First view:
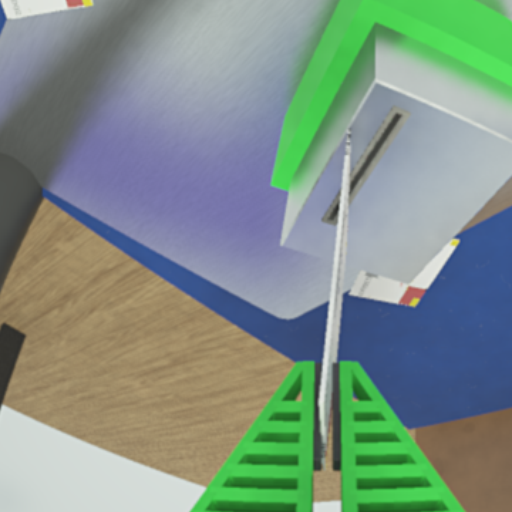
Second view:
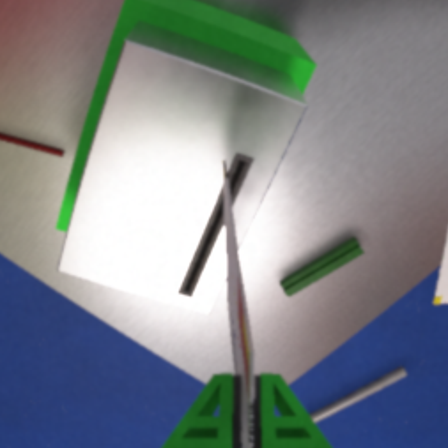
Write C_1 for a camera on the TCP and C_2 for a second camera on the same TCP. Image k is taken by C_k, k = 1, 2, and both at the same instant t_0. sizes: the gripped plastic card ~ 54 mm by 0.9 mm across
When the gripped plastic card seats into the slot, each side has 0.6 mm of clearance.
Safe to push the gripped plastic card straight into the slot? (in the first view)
Not yet. Twist the gripped plastic card 23 deg clockwise, as seen from its back end. Move the gripped plastic card 4.4 mm right and 2.5 mm to the near side. Then push it straight in.
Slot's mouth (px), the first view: (361, 173)
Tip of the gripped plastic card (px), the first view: (347, 191)
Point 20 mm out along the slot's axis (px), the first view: (359, 216)
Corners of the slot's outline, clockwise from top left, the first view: (395, 114), (402, 117), (333, 221), (328, 219)
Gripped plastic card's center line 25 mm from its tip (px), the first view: (342, 249)
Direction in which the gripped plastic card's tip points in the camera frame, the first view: [0.09, -0.80, 0.60]
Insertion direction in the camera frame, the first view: [0.07, -0.80, 0.59]
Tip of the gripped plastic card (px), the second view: (226, 234)
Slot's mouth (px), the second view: (212, 231)
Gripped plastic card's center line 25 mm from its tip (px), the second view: (231, 278)
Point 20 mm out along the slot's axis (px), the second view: (213, 263)
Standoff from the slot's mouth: 6.9 mm
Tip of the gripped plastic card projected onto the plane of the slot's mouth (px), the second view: (225, 224)
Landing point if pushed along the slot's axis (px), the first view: (348, 177)
